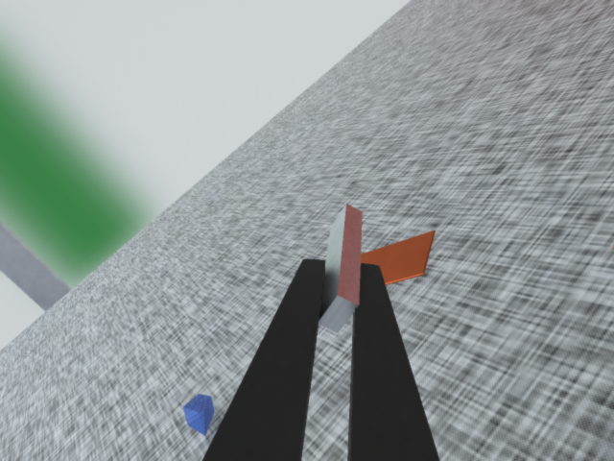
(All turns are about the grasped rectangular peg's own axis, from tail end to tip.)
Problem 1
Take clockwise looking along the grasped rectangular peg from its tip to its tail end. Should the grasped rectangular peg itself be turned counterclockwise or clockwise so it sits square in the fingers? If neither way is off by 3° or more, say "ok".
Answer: clockwise

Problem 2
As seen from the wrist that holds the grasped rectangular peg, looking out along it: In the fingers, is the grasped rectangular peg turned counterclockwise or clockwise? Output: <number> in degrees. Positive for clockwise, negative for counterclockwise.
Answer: 25

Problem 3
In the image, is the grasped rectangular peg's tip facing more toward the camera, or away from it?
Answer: away

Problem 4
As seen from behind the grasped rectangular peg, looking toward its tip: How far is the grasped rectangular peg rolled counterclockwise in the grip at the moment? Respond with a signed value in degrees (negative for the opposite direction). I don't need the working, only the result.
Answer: -25
